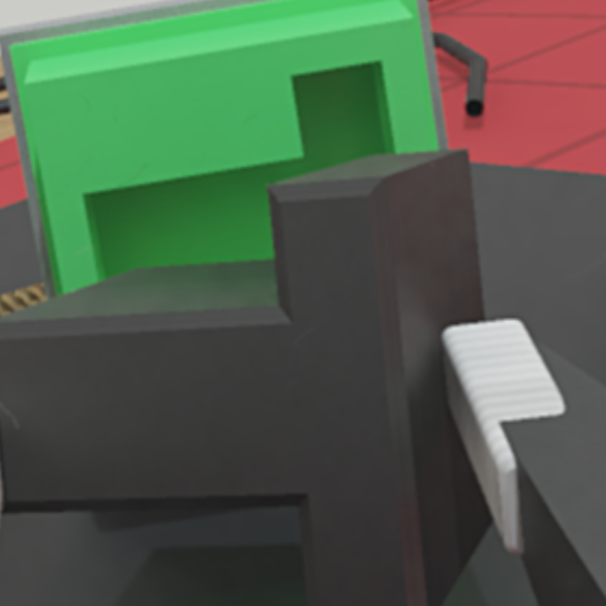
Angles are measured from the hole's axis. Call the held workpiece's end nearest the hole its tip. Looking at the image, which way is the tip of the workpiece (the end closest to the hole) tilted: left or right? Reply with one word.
right

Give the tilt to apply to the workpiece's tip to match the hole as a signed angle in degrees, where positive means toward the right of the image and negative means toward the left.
-15°

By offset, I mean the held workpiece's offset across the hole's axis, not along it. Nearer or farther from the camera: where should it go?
nearer

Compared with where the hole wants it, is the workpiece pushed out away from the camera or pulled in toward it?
Pushed out

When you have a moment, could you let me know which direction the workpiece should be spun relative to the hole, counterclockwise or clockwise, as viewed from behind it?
Counterclockwise

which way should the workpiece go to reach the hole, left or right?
left

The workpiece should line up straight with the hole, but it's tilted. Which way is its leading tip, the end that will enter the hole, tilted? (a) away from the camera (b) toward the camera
a
